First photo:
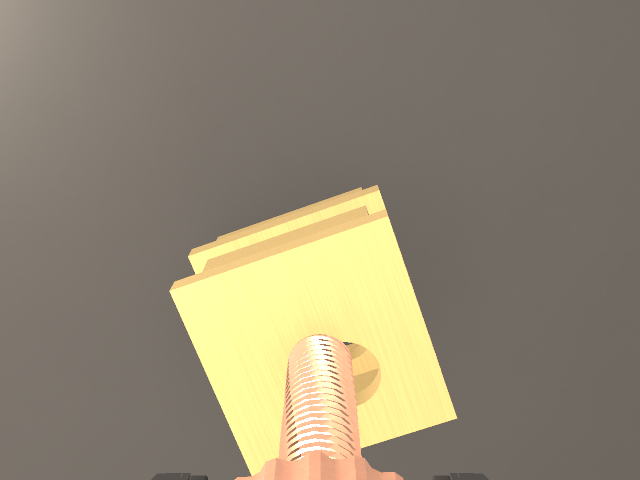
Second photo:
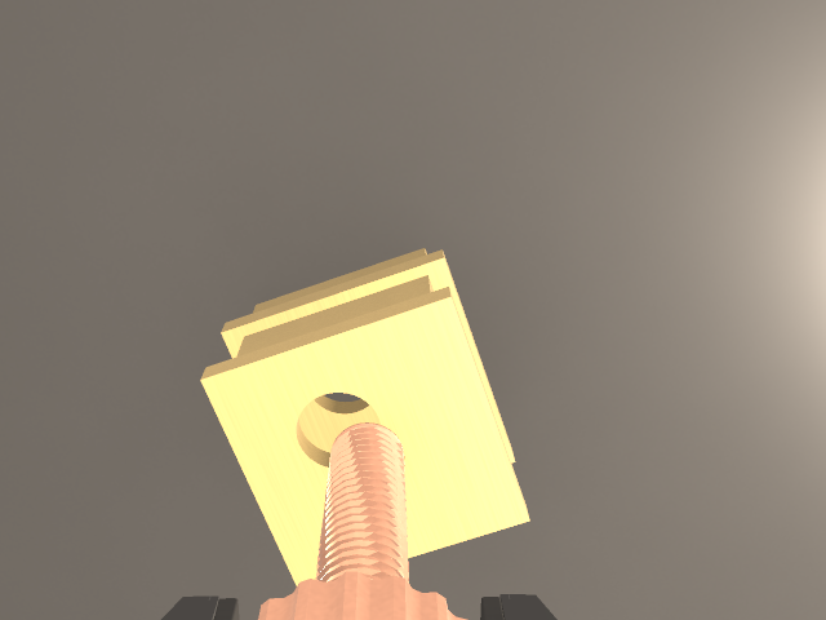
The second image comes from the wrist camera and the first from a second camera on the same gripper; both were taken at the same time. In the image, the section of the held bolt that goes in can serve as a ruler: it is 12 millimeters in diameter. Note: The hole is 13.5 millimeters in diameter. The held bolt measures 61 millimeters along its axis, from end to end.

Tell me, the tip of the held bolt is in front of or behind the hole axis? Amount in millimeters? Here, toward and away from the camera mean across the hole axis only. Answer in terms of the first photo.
in front, 3 mm
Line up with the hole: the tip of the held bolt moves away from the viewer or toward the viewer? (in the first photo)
away
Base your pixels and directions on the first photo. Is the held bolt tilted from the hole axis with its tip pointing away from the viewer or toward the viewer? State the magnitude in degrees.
0°
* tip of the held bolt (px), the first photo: (319, 362)
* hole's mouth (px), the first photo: (344, 375)
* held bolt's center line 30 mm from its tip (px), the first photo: (319, 457)
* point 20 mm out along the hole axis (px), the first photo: (348, 434)
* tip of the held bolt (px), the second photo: (367, 454)
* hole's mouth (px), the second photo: (338, 431)
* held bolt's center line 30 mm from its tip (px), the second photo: (362, 567)
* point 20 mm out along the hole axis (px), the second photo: (332, 498)
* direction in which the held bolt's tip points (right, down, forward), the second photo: [-0.02, -0.35, 0.94]
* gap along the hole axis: 1 mm
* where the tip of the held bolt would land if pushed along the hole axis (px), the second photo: (367, 449)
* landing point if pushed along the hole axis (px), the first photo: (319, 359)
